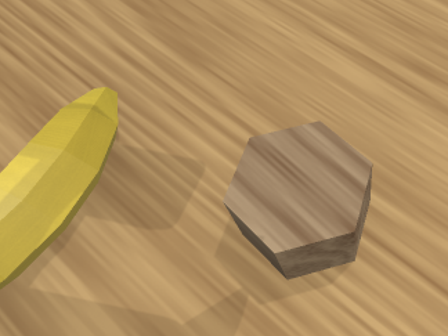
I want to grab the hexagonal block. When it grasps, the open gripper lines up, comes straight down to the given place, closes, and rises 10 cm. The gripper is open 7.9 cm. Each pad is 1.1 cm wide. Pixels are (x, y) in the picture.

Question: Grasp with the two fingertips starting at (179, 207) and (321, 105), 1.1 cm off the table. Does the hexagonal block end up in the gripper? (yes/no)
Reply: no
